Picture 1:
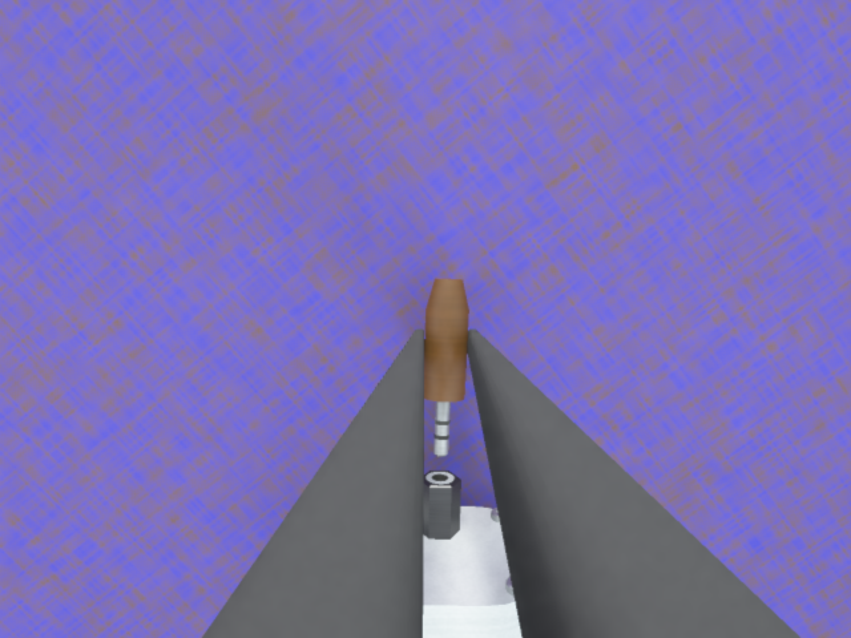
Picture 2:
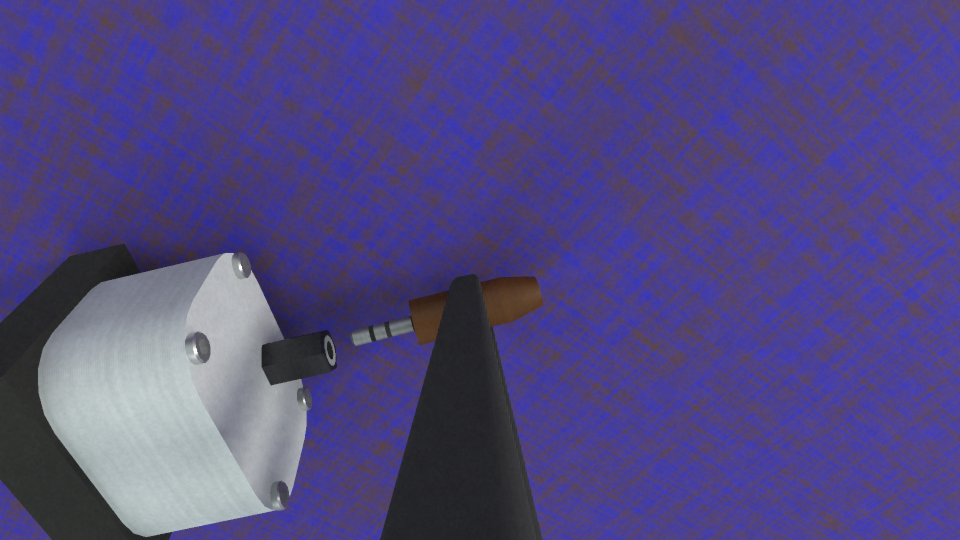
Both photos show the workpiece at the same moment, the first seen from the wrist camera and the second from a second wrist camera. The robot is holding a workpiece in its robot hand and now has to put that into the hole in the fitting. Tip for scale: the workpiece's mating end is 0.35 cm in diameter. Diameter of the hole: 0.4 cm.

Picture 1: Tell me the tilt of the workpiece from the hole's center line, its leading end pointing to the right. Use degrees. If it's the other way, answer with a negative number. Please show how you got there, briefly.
Leading end at (440, 455)
30 mm back along its center line: (446, 329)
If it were straight, that would be at (443, 331)
The difference has a component of 3.3 px to the right
At about 4.33 px/mm, that's 3.3 / 4.33 = 0.8 mm
Its back end leans asin(0.8 / 30) = 2° that way, so its leading end points to the left
Final answer: -2
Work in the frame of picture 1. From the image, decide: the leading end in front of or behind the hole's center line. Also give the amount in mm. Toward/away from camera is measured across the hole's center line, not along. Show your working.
Picture 1: leading end at (440, 455), hole at (440, 477)
Picture 2: leading end at (351, 338), hole at (329, 350)
Let g be the gap along the axis, d the offset away from picture 1's camera, and s the offset to the right in picture 1
s ≈ 0.1 mm
In picture 1 it looks 5.2 mm out along the axis: 0.9 g + 0.43 d = 5.2
In picture 2 it looks -1.4 mm across the axis (down is positive): -0.53 d + 0.85 s = -1.4
Solving: g = 4.4 mm, d = 2.8 mm
Final answer: Behind, 2.8 mm
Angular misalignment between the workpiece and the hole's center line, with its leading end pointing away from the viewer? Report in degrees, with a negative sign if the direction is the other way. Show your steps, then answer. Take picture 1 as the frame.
If it were straight, the workpiece would be seen about 66° from end-on
It's seen about 72° from end-on
Its back end leans 72 - 66 = 6° away from the viewer, so its leading end points toward the viewer
Final answer: -6
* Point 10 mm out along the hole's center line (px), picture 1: (440, 437)
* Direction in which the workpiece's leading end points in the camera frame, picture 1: [-0.04, 0.99, 0.09]
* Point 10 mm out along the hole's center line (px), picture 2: (375, 340)
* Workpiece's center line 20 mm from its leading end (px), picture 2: (441, 316)
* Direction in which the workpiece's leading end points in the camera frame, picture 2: [-0.97, 0.25, -0.03]
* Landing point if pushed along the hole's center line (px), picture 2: (331, 343)
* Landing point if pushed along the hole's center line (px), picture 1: (440, 472)
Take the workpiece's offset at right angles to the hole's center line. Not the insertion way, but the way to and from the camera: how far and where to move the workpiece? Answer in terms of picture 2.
2.4 mm closer to the camera
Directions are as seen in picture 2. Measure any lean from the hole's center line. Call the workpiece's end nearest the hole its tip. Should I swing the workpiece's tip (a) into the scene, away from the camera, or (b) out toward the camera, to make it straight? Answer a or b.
a
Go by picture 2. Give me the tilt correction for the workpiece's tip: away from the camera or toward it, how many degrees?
Away from the camera, 6°
